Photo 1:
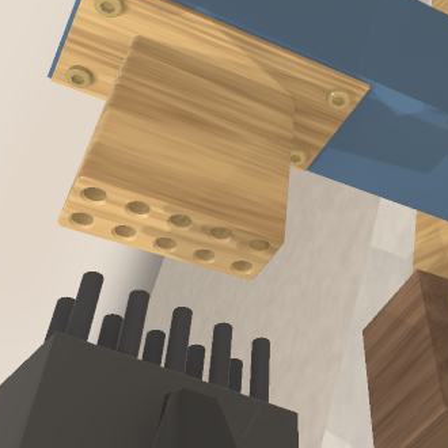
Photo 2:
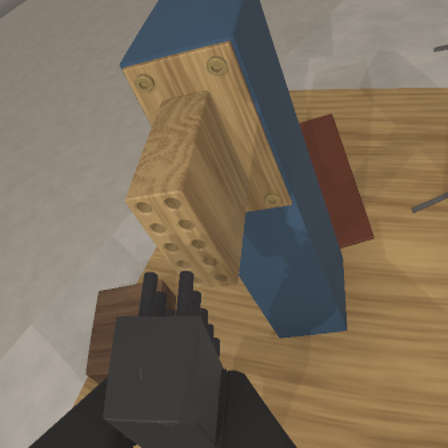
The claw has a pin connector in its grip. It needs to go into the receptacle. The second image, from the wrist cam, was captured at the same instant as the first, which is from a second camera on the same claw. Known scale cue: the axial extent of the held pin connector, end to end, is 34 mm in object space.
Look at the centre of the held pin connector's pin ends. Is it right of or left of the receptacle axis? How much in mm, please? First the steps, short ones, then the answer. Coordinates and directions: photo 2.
Leading end at (185, 311), receptacle at (184, 247)
Gap along the axis ≈ 18.3 mm
Pushed straight in, it lands at (195, 251)
Its miss has a component of 11.5 px right
Scale that way ≈ 3.82 px/mm
Offset = 11.5 / 3.82 = 3.0 mm
Answer: Right, 3.0 mm
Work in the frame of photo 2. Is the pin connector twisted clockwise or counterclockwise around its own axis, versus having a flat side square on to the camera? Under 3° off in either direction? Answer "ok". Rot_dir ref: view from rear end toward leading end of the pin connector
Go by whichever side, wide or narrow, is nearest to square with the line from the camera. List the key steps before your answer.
Across its leading end, its midline runs from (163, 311) to (207, 310)
Square to the camera, that would run from (162, 309) to (208, 313)
So it's rolled about 15° counterclockwise
Answer: Counterclockwise
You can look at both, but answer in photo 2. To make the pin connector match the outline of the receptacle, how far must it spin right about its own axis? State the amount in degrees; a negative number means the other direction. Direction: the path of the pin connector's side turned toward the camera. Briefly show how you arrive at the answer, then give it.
Across its leading end, its midline runs from (163, 311) to (207, 310)
Matched to the receptacle, that would run from (165, 314) to (206, 308)
So it's rolled about 12° right
Answer: -12
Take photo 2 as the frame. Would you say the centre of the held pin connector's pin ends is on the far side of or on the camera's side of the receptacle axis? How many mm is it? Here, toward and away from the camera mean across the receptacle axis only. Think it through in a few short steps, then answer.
Photo 2: leading end at (185, 311), receptacle at (184, 247)
Photo 1: leading end at (169, 323), receptacle at (172, 234)
Let g be the gap along the axis, d the offset away from photo 2's camera, and s the offset to the right in photo 2
s ≈ 3.0 mm
In photo 2 it looks 15.4 mm out along the axis: 0.81 g + 0.58 d - 0.01 s = 15.4
In photo 1 it looks 2.7 mm across the axis (right is positive): 0.73 d + 0.68 s = 2.7
Solving: g = 18.4 mm, d = 0.9 mm
Answer: Far side, 0.9 mm
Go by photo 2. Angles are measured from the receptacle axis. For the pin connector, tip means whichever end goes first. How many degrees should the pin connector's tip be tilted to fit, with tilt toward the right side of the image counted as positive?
5°
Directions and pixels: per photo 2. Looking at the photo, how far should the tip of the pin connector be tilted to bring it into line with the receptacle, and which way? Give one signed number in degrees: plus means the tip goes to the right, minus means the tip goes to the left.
5°
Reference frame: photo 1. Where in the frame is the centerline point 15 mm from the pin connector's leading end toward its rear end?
(154, 416)
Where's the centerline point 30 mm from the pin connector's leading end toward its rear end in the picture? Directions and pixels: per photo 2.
(179, 430)
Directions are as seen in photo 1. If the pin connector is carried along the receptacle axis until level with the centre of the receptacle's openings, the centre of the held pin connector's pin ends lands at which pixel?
(188, 231)
